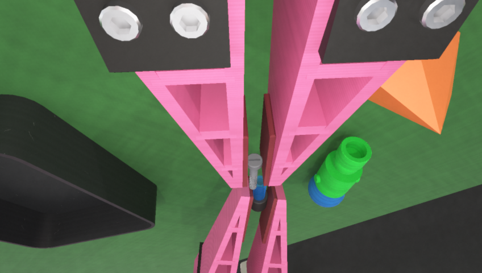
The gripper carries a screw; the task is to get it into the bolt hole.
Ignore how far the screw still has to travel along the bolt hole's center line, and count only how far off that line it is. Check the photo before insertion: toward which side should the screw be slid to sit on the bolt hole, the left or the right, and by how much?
The right, 2.8 mm
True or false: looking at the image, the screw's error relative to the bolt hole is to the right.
False
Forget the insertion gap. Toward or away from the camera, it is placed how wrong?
Too much toward the camera
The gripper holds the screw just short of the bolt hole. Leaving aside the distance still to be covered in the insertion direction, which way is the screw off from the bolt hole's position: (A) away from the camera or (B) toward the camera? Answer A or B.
B
